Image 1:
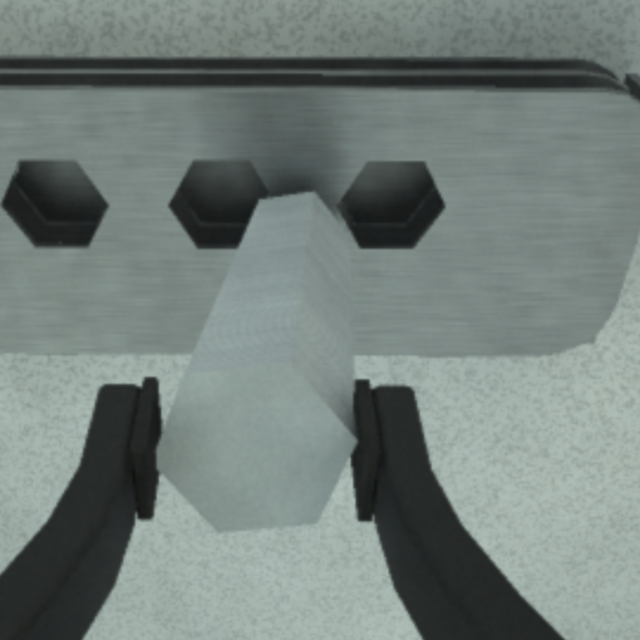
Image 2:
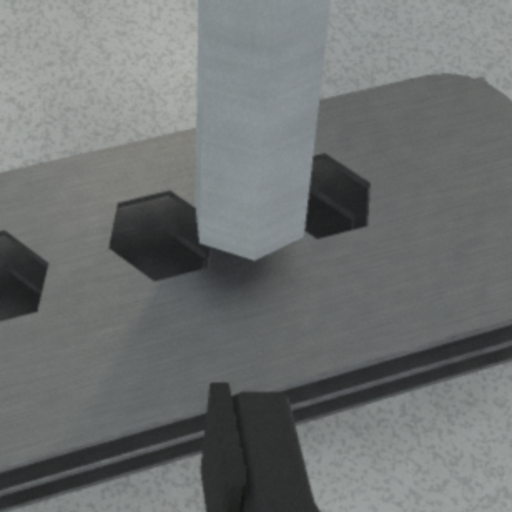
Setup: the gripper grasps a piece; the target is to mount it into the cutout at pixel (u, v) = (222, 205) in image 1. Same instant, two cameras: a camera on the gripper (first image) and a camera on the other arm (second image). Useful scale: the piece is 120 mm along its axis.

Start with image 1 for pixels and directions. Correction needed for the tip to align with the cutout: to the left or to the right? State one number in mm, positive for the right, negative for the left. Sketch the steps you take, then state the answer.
Tip at (293, 242), cutout at (222, 205)
Gap along the axis ≈ 7.7 mm
Pushed straight in, it lands at (293, 229)
Its miss has a component of 71.0 px to the right
Scale that way ≈ 3.61 px/mm
Offset = 71.0 / 3.61 = 19.7 mm
=> -19.7

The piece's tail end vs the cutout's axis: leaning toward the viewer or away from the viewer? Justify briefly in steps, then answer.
Tip at (293, 242)
50 mm back along its center line: (282, 299)
If it were straight, that would be at (299, 347)
The difference has a component of 44.4 px toward the viewer
At about 3.8 px/mm, that's 44.4 / 3.8 = 11.7 mm
Its tail end leans asin(11.7 / 50) = 14° that way, so its tip points away from the viewer
=> toward

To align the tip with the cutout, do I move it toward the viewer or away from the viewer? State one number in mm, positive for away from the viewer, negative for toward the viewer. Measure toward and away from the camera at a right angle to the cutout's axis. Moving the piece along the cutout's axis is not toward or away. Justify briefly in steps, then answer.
Image 1: tip at (293, 242), cutout at (222, 205)
Image 2: tip at (248, 220), cutout at (162, 234)
Let g be the gap along the axis, d the offset away from image 1's camera, and s the offset to the right in image 1
s ≈ 19.7 mm
In image 1 it looks 7.6 mm out along the axis: 0.43 g + 0.9 d - 0.09 s = 7.6
In image 2 it looks 8.7 mm out along the axis: 0.62 g - 0.66 d + 0.43 s = 8.7
Solving: g = 7.6 mm, d = 6.8 mm
=> -6.8

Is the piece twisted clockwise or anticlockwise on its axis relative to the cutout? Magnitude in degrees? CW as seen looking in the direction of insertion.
anticlockwise, 10°

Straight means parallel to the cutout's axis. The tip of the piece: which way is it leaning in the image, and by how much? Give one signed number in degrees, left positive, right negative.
-5°

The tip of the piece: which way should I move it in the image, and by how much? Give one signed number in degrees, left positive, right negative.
5°
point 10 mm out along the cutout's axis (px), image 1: (221, 222)
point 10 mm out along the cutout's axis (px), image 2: (168, 210)
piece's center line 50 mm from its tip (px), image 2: (259, 46)
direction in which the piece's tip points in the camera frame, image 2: [0.09, 0.64, 0.77]
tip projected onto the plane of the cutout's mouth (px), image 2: (241, 238)

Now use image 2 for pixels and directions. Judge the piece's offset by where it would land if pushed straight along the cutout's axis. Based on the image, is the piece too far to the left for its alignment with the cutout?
No
